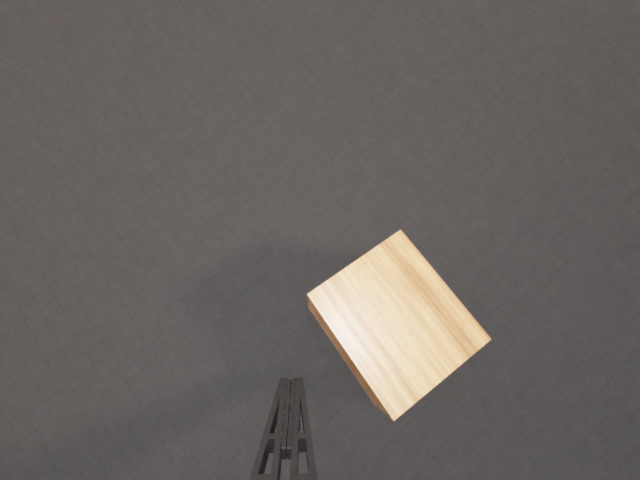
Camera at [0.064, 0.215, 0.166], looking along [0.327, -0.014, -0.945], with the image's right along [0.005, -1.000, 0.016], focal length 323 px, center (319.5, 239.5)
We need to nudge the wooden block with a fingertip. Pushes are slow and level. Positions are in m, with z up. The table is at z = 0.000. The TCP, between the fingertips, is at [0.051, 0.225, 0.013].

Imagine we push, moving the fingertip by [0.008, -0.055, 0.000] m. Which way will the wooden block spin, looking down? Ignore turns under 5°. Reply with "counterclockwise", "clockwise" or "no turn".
counterclockwise

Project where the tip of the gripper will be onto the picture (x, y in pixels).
[415, 364]

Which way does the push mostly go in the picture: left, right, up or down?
right

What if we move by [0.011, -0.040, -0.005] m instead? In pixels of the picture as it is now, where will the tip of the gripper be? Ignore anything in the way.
[380, 357]

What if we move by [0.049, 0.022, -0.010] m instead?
[253, 277]

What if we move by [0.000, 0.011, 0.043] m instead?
[247, 395]

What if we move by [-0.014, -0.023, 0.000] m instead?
[345, 419]
